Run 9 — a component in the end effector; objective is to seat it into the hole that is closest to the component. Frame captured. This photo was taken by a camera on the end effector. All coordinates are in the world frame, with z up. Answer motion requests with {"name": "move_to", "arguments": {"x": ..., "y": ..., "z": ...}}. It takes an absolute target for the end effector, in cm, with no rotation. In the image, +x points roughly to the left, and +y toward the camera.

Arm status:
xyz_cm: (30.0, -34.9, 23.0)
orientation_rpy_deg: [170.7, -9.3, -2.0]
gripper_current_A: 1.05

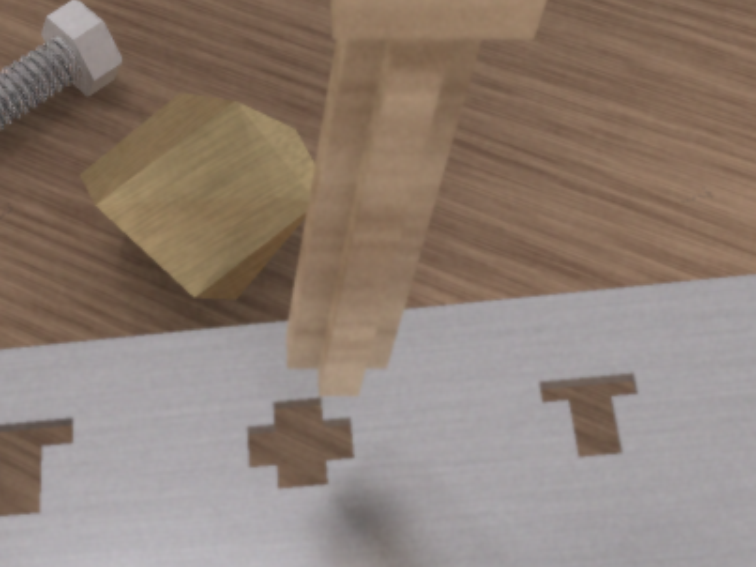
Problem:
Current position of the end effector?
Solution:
(30.0, -34.9, 23.0)
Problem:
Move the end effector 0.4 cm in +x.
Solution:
{"name": "move_to", "arguments": {"x": 30.4, "y": -34.9, "z": 23.0}}
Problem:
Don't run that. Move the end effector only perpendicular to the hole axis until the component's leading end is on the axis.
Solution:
{"name": "move_to", "arguments": {"x": 30.5, "y": -34.9, "z": 23.0}}
